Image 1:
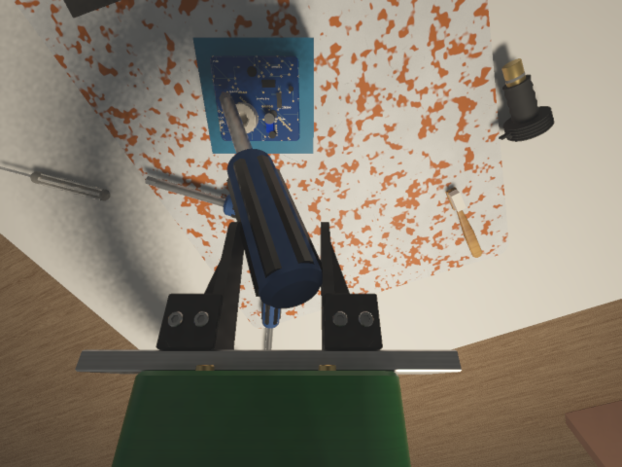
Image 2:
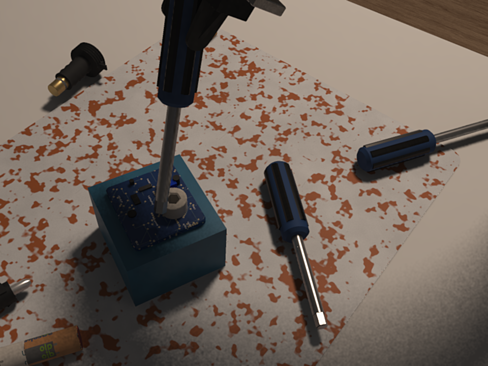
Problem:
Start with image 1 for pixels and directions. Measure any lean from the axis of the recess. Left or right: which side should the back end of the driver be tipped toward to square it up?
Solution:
Left

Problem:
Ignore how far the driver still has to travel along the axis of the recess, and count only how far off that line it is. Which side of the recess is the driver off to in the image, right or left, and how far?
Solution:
Left, 8.6 mm

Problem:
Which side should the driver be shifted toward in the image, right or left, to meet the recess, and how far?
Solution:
Right, 8.6 mm

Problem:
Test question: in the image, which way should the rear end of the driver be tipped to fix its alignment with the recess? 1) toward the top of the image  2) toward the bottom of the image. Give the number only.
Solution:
1

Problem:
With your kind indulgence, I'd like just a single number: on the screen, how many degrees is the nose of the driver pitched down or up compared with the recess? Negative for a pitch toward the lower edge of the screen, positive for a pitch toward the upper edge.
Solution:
+20°

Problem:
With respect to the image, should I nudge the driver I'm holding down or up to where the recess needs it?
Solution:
down

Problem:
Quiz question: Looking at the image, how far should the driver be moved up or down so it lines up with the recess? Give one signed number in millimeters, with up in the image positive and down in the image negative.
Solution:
-14.0 mm

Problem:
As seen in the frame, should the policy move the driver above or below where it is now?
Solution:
Below
